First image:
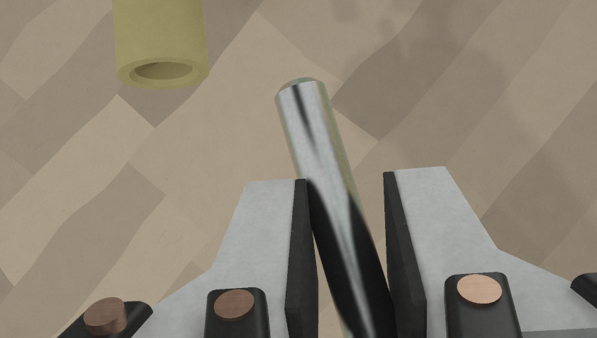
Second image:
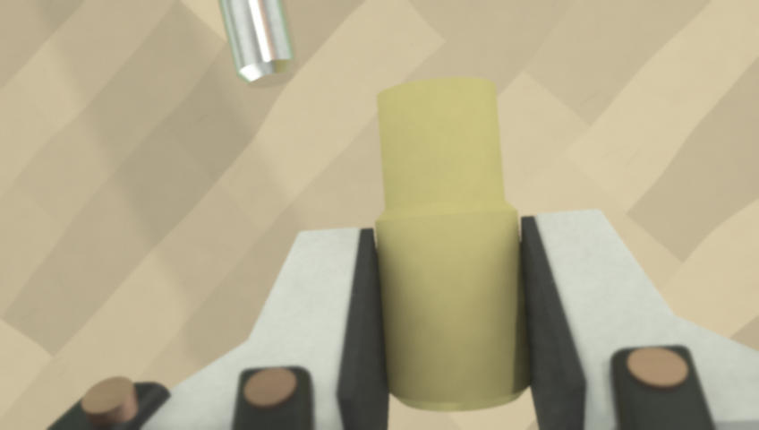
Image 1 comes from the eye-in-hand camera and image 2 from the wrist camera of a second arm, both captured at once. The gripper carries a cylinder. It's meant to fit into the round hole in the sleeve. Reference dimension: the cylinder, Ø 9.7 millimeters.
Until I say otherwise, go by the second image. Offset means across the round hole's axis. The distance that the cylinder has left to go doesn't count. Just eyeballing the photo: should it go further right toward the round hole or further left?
It should go further right.

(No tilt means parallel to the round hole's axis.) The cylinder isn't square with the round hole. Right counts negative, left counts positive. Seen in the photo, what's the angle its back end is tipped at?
9°

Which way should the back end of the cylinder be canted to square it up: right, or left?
It should be canted right.

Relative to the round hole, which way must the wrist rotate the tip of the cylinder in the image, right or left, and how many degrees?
Left, 9 degrees

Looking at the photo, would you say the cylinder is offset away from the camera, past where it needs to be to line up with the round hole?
Yes
